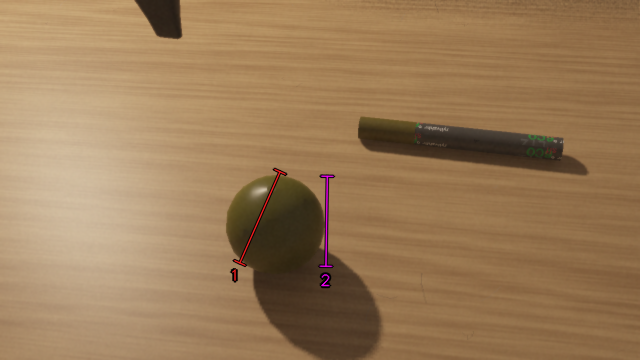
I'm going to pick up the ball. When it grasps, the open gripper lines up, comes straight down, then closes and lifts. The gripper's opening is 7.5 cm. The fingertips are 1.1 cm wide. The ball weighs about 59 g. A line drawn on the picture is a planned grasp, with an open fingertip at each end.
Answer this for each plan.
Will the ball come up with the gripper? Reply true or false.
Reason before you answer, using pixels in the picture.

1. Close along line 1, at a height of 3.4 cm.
Open fingertips: (239, 262) and (279, 171)
Way in: clear.
The fingers overlap it by 2.3 cm from their tips.
Width at the pads: 5.4 cm
Once gripped, the pads press on it about 15° from head-on.
Weight: about 59 g
Center of mass: (275, 224), 0.9 cm horizontally from the middle of where it's gripped
The pads can hold that.
Answer: true
